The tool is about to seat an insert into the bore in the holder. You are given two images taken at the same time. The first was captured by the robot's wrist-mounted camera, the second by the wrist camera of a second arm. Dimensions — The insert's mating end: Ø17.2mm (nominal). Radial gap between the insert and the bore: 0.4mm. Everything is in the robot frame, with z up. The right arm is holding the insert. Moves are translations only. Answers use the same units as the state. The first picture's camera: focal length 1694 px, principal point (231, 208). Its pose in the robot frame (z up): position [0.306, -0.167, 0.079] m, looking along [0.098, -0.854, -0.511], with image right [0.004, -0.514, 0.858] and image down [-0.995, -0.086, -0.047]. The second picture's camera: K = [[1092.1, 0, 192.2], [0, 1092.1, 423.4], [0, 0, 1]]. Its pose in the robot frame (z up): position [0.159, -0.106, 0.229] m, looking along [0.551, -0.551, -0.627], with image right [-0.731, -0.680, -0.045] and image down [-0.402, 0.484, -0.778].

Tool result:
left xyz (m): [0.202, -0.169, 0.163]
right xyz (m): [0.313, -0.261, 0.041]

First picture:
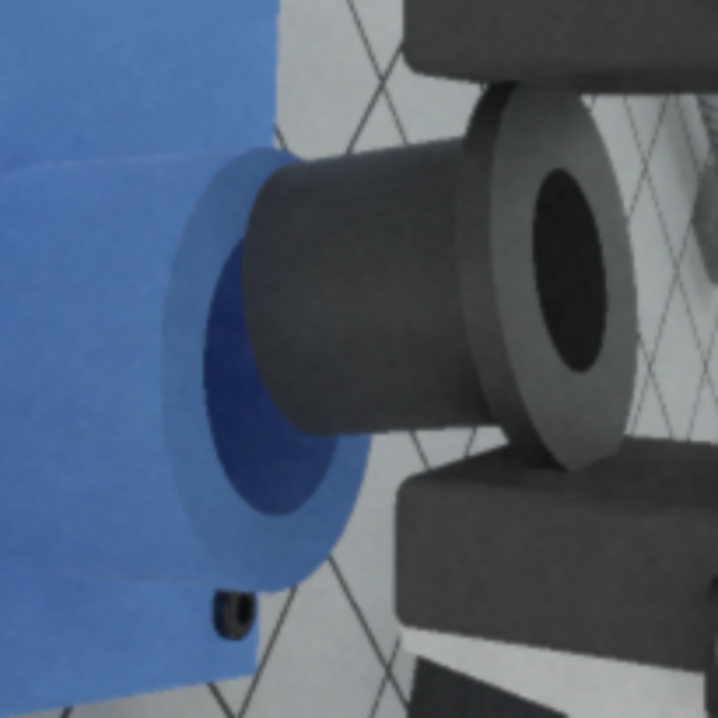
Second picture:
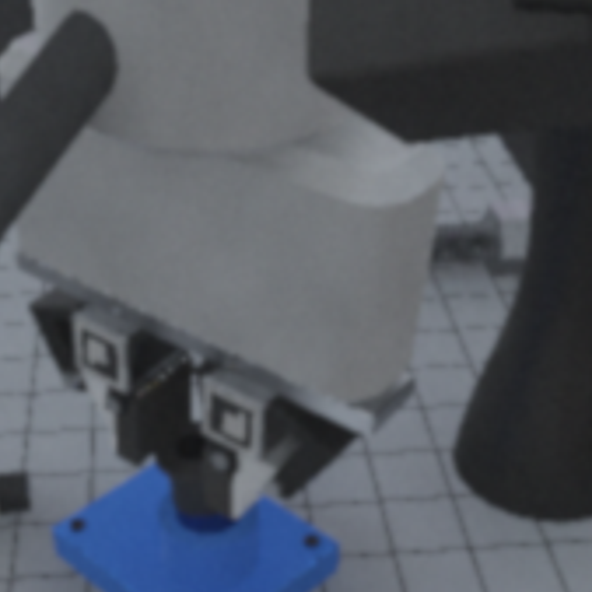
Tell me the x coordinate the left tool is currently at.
0.202 m

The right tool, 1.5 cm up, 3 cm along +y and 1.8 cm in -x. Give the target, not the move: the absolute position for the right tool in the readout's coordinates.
[0.295, -0.231, 0.056]
